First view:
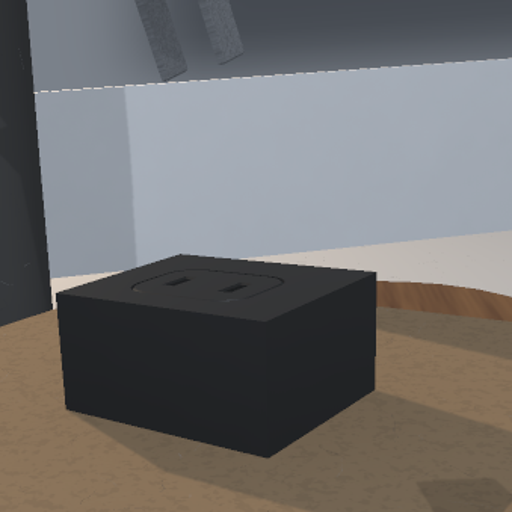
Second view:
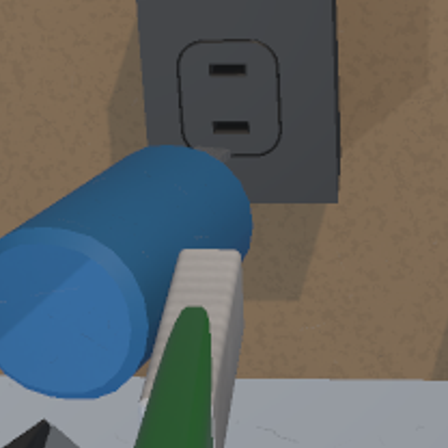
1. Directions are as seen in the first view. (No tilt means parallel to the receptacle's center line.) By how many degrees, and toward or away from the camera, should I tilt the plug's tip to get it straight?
5 degrees, toward the camera.
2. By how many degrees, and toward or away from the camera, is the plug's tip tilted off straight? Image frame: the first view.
5 degrees, away from the camera.
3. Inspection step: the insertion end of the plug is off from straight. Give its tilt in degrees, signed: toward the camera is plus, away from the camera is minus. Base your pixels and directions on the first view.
-5°
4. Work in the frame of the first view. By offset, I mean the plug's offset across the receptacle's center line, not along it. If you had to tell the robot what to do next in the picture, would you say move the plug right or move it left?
I'd say move it left.
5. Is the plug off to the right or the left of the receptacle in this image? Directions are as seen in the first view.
The right
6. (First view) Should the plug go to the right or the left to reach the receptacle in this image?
The left
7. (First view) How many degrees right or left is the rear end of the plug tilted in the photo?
16° left.
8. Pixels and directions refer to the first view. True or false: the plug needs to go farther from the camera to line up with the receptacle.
False
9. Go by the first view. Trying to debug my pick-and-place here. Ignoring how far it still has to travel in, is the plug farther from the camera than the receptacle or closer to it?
Farther
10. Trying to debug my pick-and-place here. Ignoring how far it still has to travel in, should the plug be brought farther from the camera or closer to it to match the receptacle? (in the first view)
Closer
